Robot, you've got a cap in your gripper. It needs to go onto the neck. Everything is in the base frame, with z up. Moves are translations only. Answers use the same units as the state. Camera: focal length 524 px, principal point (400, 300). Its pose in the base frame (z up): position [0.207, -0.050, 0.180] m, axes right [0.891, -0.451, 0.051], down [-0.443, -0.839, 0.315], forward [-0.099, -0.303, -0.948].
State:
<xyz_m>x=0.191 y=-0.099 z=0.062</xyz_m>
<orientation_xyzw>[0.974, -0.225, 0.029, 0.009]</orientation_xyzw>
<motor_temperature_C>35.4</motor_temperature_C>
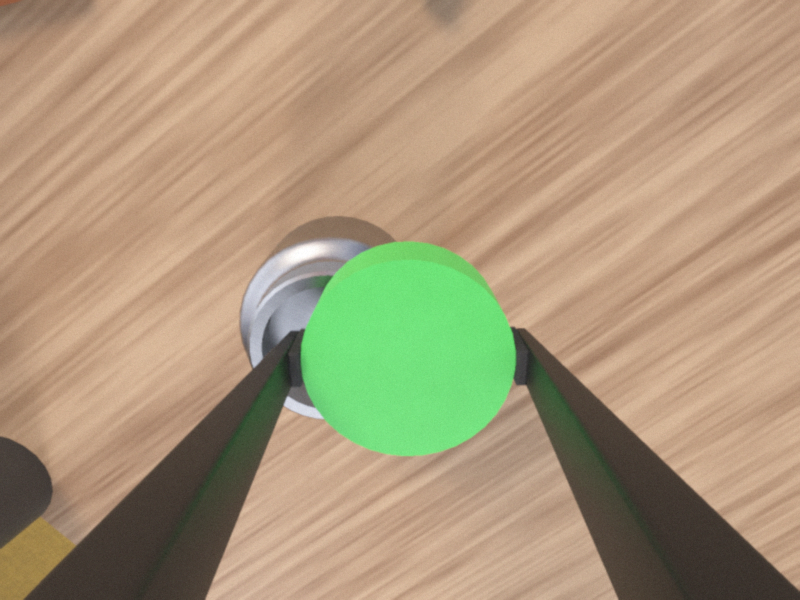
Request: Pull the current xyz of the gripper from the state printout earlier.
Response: x=0.191 y=-0.099 z=0.062
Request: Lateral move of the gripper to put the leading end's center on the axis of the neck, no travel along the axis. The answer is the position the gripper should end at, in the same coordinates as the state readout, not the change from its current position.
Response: x=0.170 y=-0.096 z=0.062
